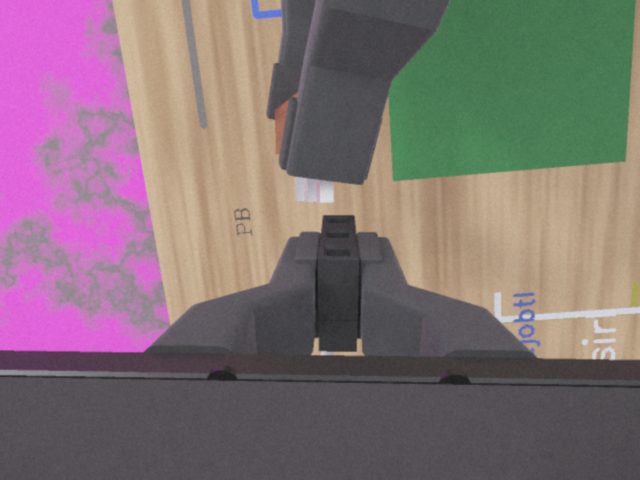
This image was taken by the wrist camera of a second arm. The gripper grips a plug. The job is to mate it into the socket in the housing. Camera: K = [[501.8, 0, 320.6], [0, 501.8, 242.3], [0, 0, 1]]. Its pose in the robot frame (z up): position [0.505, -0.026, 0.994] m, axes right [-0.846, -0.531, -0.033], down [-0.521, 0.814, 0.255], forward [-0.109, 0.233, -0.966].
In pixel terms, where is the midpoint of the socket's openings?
x=338, y=233
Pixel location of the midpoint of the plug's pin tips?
x=312, y=201
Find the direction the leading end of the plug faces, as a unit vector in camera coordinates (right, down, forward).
[0.01, 0.99, 0.10]
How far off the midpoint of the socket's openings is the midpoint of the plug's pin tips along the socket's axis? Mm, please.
3.6 mm
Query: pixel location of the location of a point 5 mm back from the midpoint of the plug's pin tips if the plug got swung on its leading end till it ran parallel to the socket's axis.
x=312, y=184
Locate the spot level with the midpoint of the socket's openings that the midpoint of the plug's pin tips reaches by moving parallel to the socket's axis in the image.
x=312, y=213
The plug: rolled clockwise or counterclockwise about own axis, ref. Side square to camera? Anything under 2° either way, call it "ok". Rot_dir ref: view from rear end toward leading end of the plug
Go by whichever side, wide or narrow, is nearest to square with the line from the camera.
counterclockwise
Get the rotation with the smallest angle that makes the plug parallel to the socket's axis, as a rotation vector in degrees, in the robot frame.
[-12, -8, -1]
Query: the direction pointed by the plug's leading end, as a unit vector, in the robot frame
[-0.54, 0.83, 0.16]
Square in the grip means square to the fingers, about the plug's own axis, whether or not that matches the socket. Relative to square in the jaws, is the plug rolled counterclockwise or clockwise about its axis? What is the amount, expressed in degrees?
counterclockwise, 7°
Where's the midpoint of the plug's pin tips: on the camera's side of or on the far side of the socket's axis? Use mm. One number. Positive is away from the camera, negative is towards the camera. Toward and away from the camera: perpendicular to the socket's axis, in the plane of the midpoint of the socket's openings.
+17.3
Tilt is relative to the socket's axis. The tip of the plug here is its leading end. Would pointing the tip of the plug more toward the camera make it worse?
Yes
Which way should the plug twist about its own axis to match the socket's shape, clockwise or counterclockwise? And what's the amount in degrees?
clockwise, 19°
